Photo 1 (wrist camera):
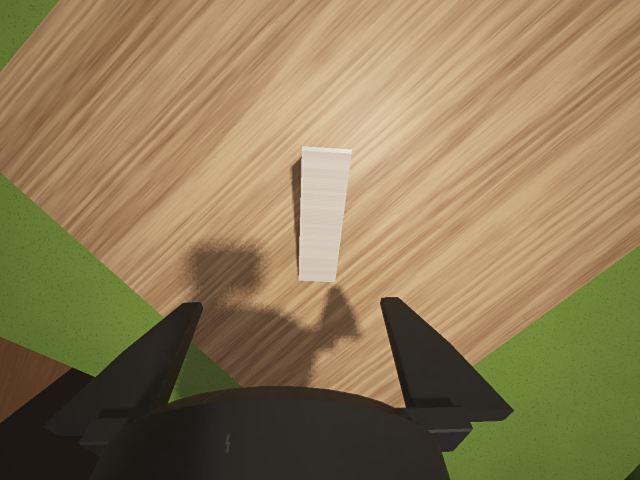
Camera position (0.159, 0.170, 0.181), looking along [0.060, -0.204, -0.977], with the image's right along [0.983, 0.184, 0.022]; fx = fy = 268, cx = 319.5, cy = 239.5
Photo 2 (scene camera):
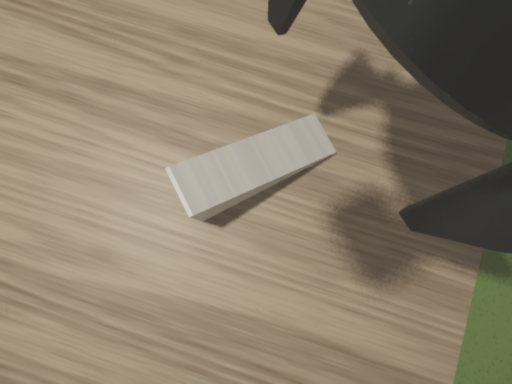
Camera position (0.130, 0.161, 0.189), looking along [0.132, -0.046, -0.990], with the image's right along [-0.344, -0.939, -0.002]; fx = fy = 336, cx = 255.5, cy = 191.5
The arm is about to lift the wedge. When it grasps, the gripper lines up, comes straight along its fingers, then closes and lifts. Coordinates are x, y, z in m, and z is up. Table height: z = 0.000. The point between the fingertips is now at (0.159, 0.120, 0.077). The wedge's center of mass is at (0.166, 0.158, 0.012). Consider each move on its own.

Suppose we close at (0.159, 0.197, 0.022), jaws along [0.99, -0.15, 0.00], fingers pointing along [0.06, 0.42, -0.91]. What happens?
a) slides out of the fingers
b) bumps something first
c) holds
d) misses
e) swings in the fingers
a

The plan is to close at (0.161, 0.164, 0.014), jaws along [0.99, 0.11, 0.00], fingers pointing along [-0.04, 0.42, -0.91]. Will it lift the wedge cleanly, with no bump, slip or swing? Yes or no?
Yes

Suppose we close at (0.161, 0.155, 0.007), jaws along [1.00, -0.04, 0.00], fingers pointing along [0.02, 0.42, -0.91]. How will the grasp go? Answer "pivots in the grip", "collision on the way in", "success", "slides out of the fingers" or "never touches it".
success

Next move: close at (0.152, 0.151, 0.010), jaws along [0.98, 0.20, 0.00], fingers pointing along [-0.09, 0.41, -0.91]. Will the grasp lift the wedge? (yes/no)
yes

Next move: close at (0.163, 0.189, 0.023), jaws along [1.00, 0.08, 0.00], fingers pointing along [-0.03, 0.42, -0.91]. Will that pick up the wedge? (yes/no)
yes

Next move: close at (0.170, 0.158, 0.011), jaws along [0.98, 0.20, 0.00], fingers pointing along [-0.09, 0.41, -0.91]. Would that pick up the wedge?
Yes.

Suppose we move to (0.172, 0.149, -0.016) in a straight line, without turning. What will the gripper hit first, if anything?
The table

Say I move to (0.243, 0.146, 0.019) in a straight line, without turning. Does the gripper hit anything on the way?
No

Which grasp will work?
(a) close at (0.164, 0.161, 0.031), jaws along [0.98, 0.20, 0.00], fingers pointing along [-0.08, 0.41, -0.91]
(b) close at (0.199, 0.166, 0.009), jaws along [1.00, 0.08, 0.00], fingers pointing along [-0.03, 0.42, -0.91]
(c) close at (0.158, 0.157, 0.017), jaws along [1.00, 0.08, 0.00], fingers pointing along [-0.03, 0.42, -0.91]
(c)
